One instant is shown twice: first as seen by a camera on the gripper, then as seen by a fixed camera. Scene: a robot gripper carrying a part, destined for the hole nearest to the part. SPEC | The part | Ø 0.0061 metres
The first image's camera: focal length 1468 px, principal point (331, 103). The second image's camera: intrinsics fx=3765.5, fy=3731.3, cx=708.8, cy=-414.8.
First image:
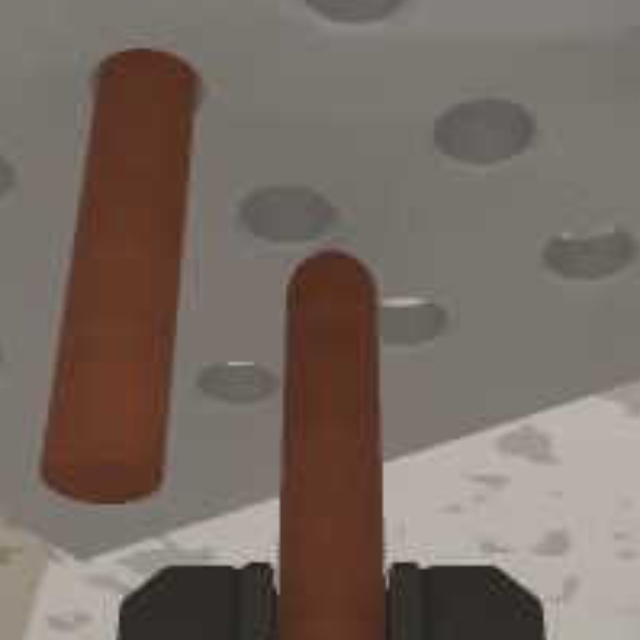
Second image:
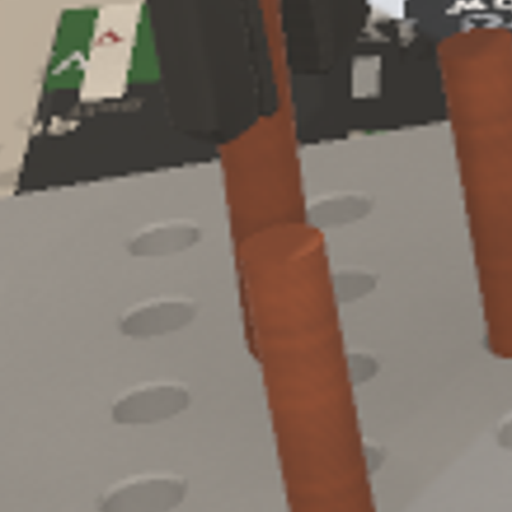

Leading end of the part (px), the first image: (331, 262)
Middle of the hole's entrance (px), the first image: (287, 219)
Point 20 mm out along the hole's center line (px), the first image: (280, 488)
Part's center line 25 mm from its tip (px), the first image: (331, 604)
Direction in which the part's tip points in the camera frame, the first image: [0.00, -0.69, 0.72]
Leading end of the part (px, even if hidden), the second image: (287, 365)
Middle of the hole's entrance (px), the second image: (338, 368)
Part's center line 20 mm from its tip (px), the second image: (257, 142)
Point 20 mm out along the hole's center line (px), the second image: (296, 145)
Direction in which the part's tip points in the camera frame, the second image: [0.08, 0.95, 0.31]
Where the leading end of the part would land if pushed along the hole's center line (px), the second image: (291, 383)
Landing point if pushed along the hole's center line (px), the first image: (331, 243)
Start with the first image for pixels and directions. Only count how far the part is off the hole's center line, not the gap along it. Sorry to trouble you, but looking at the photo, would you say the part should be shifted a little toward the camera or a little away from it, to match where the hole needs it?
toward
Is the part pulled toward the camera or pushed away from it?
pushed
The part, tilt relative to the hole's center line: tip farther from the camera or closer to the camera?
Farther
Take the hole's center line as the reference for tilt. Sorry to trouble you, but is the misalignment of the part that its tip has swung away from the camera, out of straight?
Yes
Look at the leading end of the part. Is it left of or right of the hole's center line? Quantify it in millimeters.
Right, 3.1 mm
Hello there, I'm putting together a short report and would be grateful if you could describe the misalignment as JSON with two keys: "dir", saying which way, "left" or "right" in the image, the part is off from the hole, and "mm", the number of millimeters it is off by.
{"dir": "right", "mm": 3.1}
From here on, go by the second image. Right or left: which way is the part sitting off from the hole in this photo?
left
